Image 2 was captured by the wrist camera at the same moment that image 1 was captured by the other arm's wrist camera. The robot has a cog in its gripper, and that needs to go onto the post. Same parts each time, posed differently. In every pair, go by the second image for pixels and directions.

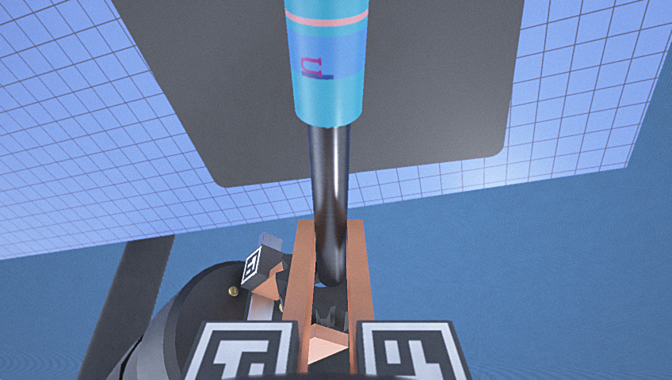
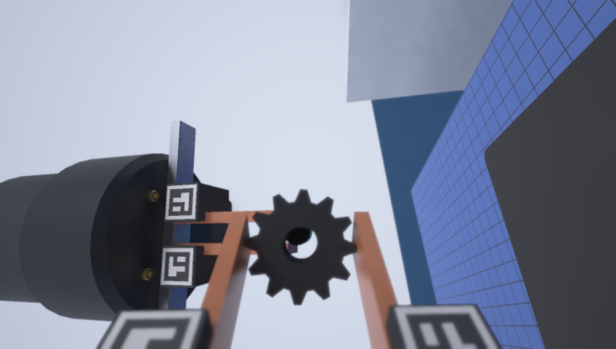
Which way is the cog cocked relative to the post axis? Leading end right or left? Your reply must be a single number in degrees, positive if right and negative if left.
0
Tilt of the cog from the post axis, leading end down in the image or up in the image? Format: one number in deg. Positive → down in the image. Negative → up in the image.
-1
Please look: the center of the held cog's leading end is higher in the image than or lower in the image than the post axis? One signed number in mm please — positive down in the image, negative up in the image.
3.6

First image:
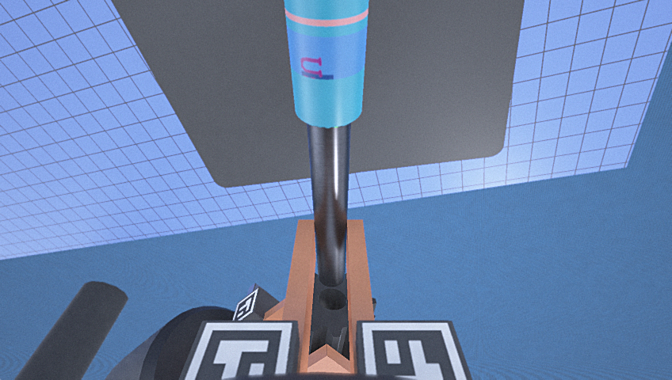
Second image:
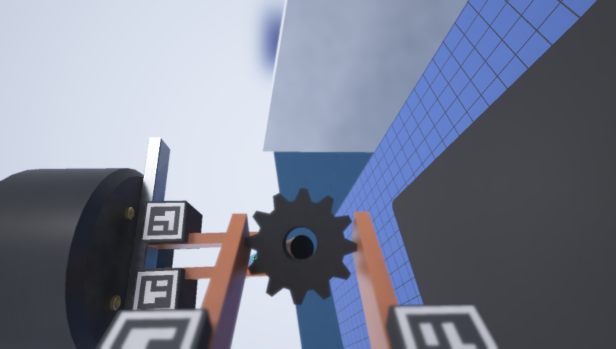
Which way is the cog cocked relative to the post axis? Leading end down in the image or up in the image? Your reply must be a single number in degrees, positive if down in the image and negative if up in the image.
-1
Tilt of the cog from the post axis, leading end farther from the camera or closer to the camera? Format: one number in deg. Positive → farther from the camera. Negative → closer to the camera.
21
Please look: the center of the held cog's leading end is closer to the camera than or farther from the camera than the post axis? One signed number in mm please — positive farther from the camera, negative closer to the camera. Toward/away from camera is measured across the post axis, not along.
-3.6

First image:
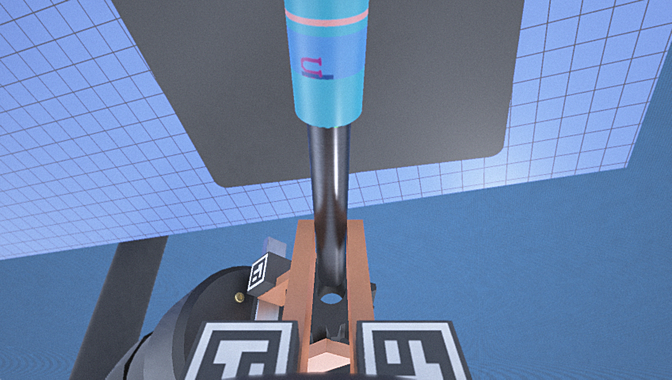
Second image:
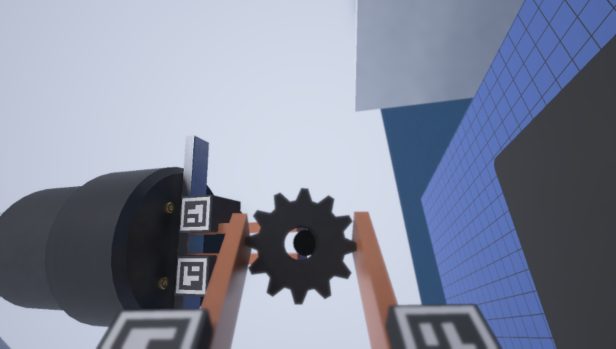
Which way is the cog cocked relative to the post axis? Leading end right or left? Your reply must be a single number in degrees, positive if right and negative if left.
-4
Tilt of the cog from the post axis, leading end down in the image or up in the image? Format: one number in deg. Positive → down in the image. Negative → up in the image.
0
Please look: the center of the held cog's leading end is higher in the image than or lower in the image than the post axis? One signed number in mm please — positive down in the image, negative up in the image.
0.2
